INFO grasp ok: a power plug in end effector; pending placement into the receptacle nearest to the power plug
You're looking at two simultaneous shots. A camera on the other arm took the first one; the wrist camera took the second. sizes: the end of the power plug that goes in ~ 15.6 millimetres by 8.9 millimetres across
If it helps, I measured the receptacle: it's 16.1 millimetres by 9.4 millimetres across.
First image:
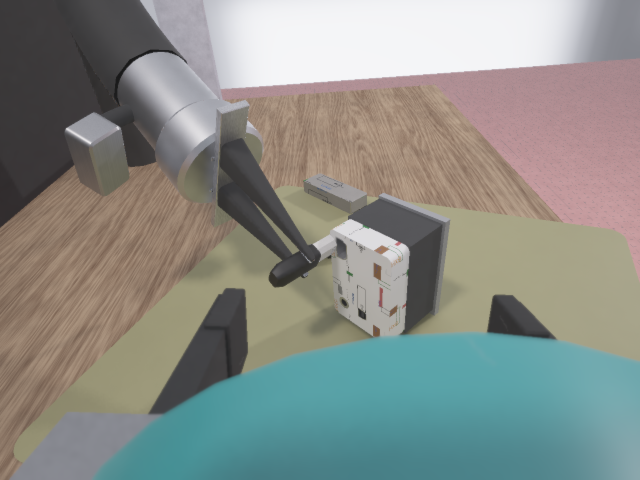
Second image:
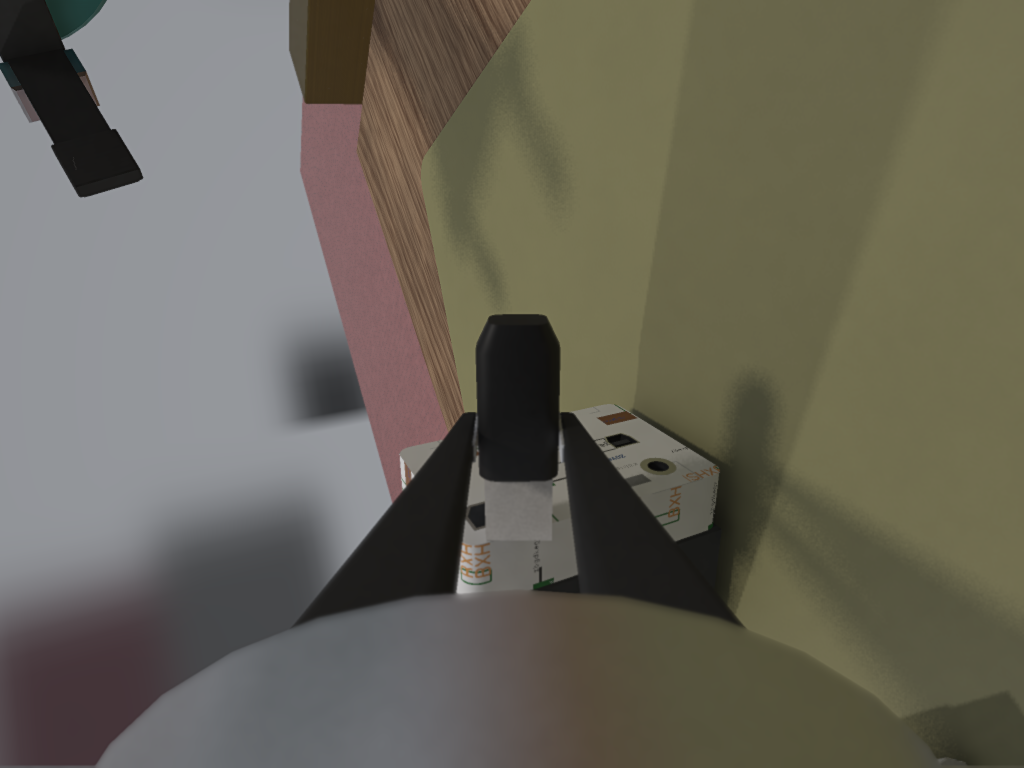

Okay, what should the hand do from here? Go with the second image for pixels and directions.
Roll the power plug 27° counterclockwise, as seen from its rear end. Shift the power plug 5 mm left and 9 mm to the far side. Then guide it straight in.
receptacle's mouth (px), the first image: (341,249)
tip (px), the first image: (331,244)
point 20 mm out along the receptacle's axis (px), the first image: (320,262)
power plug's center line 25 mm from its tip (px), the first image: (305,260)
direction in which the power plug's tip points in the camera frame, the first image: [0.73, -0.43, 0.53]
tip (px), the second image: (518,530)
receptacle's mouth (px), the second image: (497,510)
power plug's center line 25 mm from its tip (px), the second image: (518,438)
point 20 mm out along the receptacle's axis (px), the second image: (496,440)
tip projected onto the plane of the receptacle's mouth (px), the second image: (518,530)
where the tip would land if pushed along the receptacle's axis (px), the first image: (331,244)
